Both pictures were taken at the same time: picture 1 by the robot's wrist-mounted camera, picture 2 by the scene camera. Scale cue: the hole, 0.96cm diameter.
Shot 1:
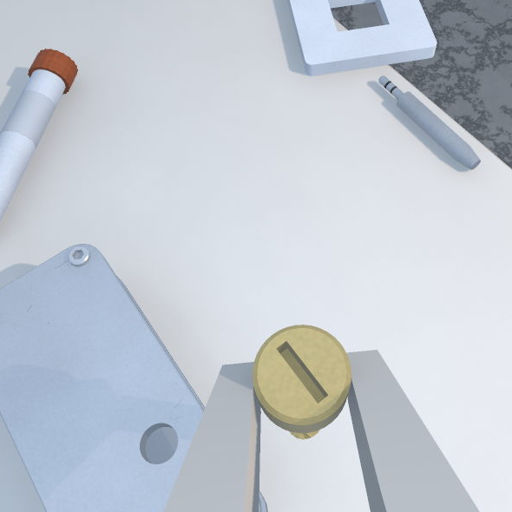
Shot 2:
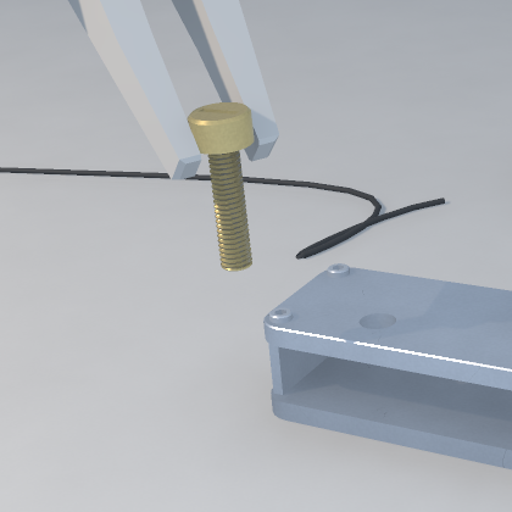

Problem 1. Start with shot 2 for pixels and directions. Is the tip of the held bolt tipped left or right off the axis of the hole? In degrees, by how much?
0.4° right
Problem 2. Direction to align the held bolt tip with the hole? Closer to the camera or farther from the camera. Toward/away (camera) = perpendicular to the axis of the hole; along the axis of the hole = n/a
farther
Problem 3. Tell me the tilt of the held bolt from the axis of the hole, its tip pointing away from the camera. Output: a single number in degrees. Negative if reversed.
0.2
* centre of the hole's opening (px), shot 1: (158, 443)
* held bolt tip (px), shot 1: (304, 419)
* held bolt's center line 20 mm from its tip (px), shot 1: (303, 399)
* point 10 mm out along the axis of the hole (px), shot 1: (148, 436)
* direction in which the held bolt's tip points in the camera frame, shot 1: [0.01, 0.52, 0.86]
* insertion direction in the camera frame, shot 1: [0.02, 0.52, 0.86]
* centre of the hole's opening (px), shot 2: (377, 321)
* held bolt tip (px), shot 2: (236, 265)
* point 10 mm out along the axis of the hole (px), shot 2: (375, 285)
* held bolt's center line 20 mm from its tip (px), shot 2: (228, 189)
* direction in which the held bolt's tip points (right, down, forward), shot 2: [0.13, 0.89, 0.44]
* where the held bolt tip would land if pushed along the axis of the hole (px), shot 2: (246, 355)
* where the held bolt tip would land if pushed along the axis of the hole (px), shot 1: (305, 438)
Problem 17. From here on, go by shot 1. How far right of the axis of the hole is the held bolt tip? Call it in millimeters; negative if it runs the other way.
36.6
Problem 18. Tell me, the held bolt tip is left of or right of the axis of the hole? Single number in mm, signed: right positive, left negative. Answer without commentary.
36.6
